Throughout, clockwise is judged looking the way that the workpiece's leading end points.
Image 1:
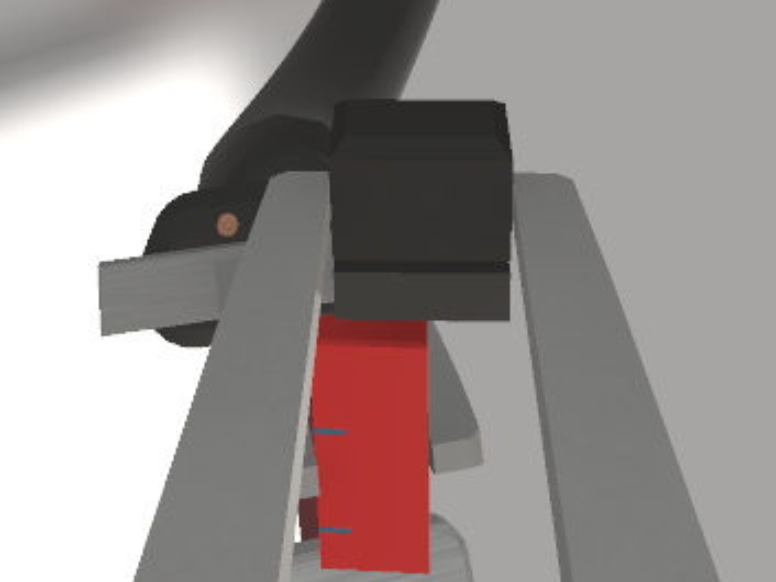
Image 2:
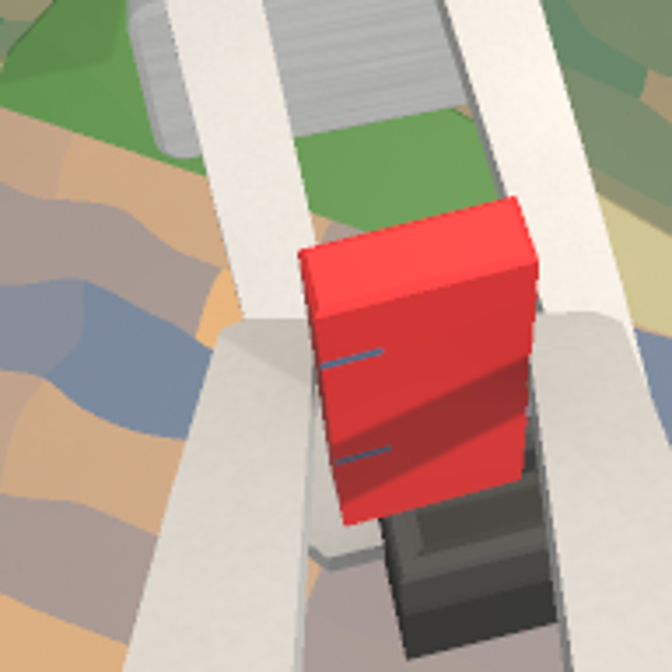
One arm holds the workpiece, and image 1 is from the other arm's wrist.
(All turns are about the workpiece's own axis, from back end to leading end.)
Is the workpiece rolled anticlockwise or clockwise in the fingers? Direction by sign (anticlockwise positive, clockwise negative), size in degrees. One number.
13.7
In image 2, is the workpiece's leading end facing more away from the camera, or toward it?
away
